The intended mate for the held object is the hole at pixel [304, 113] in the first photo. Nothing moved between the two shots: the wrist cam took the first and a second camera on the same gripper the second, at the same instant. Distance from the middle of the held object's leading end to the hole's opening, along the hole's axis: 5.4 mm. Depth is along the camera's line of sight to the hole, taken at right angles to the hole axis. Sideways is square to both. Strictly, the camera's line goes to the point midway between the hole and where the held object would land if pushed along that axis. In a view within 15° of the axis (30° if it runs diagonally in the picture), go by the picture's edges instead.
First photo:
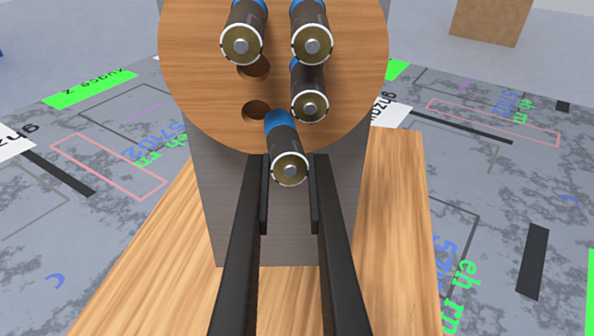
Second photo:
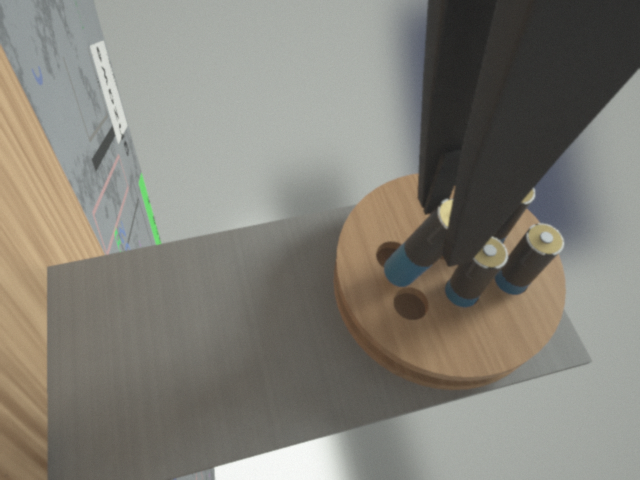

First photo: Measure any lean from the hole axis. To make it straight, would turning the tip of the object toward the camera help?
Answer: Yes

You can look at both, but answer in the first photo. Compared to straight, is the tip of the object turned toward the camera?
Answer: No

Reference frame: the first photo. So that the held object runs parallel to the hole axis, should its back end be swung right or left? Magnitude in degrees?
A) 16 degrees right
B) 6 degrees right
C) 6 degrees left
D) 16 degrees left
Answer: C

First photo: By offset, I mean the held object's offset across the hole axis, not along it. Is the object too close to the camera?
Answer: No.
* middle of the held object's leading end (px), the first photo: [278, 122]
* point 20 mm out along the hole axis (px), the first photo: [306, 136]
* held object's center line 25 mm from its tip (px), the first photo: [283, 143]
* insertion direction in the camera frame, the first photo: [-0.03, -0.64, 0.77]
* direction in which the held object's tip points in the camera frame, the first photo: [-0.14, -0.46, 0.87]
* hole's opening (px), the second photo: [411, 303]
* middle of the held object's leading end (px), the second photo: [398, 271]
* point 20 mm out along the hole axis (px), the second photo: [421, 283]
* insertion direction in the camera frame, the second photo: [-0.04, 0.50, 0.86]
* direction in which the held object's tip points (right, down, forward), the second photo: [-0.27, 0.44, 0.86]
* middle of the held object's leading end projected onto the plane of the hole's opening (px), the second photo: [396, 277]
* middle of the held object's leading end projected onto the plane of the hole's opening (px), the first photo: [278, 116]

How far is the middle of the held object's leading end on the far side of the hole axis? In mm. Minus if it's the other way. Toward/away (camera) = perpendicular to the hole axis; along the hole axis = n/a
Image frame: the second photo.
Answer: 8.7

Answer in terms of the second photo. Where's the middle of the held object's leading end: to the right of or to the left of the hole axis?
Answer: left

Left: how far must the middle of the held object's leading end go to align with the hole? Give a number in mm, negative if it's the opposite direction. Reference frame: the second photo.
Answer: -10.0
